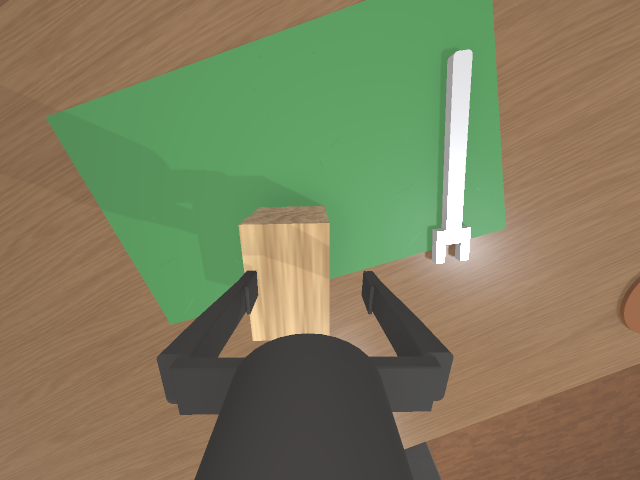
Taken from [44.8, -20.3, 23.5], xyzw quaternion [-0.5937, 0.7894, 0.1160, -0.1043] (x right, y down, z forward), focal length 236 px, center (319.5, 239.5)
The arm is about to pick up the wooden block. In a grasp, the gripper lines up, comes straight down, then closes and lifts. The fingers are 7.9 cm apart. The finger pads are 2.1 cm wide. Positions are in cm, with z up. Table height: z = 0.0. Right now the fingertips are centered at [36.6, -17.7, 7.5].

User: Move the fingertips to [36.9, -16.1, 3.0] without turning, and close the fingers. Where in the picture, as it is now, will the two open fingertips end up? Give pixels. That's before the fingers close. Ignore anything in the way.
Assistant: [251, 260] and [335, 261]

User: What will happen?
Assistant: It's held firmly, and lifts cleanly.

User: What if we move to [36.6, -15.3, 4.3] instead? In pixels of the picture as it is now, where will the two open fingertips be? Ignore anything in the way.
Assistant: [240, 272] and [329, 273]

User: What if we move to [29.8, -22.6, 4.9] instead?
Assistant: [339, 318] and [423, 318]
